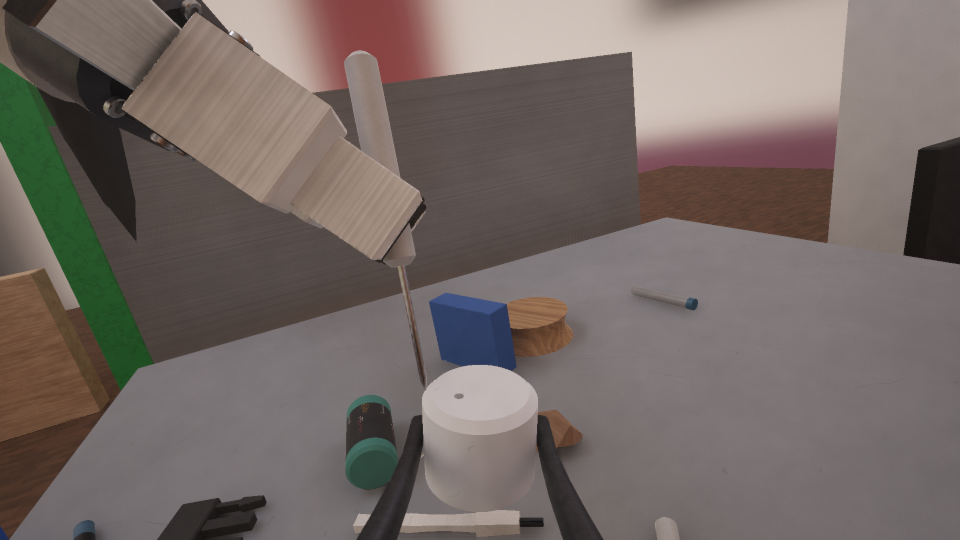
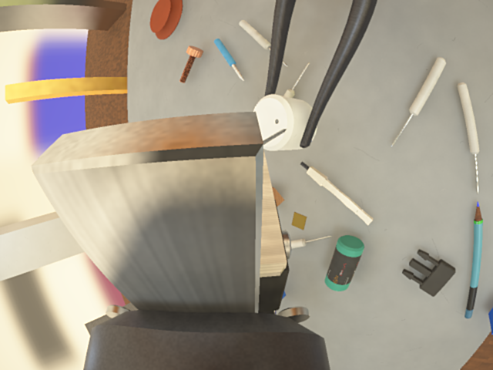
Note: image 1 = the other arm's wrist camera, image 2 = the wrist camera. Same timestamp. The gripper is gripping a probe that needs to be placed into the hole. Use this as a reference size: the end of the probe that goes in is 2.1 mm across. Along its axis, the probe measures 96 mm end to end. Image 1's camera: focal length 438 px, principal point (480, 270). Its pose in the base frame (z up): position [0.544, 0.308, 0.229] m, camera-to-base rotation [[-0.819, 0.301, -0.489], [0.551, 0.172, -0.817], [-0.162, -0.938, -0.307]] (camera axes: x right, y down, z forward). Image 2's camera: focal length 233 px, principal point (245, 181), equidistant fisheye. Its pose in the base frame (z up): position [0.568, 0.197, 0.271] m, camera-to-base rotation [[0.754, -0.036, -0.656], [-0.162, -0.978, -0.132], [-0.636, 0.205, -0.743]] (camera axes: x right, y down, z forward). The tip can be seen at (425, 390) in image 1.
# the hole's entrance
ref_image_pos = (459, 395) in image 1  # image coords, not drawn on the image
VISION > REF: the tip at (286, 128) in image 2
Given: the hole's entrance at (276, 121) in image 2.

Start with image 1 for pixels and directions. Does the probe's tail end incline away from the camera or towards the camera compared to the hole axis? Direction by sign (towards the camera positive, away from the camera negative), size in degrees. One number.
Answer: -19

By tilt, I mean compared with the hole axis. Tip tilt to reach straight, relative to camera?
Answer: 19° away from the camera.
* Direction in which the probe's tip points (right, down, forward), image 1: [0.20, 0.98, -0.01]
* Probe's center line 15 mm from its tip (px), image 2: (269, 138)
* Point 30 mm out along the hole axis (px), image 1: (457, 295)
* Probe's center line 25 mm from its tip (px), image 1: (408, 303)

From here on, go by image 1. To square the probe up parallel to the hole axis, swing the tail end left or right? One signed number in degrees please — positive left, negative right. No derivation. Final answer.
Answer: -10

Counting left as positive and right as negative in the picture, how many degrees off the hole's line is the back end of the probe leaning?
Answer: 10°
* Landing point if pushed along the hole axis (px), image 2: (288, 128)

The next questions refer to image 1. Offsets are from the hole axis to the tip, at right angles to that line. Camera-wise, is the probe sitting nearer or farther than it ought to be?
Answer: farther

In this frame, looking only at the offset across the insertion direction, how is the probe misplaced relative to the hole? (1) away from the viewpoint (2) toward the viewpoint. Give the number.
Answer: 1
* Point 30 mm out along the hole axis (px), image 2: (234, 118)
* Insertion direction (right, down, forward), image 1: [0.00, 0.96, 0.30]
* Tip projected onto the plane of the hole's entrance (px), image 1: (425, 395)
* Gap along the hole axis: 0.14 cm

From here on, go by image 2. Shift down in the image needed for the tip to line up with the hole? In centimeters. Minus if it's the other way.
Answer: -0.36

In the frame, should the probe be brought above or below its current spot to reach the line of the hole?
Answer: Above

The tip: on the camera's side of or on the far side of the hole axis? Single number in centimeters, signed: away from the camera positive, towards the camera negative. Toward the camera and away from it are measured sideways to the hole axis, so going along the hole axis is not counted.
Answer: -0.86

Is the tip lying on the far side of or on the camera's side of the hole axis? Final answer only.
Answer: Camera's side

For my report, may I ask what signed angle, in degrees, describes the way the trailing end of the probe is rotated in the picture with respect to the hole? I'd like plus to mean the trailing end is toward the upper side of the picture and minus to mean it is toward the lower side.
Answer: -20°
